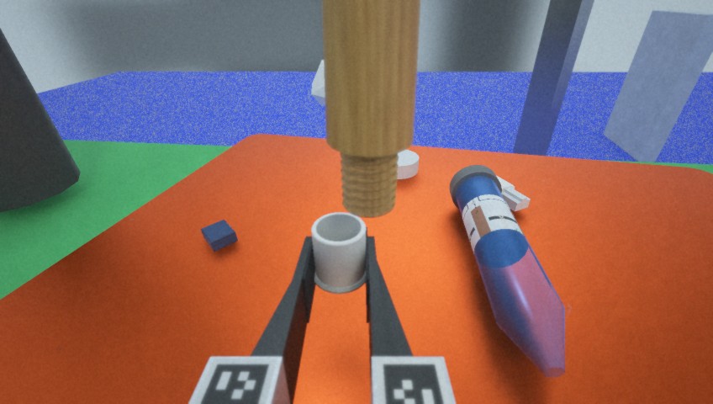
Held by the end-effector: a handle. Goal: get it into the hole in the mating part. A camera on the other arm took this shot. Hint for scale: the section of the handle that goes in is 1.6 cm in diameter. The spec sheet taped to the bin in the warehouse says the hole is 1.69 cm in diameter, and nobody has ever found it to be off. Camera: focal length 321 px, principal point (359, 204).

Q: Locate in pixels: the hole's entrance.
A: (338, 227)
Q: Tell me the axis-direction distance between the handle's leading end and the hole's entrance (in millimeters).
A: 20.8
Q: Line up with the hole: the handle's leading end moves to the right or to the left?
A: Left
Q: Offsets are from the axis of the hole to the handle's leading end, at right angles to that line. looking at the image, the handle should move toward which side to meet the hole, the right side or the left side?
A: the left side
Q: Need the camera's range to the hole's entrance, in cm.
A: 12.0 cm
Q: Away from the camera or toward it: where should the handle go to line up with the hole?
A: Away from it
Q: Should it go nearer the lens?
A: No
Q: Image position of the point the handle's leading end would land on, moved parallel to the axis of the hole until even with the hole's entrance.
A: (368, 256)
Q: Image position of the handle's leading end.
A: (369, 203)
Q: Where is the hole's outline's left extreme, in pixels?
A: (316, 227)
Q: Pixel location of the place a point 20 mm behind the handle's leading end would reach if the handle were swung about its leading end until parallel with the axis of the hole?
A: (370, 138)
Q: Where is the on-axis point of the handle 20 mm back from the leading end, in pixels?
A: (369, 139)
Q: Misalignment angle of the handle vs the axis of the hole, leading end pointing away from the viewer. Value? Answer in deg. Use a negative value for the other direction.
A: 0
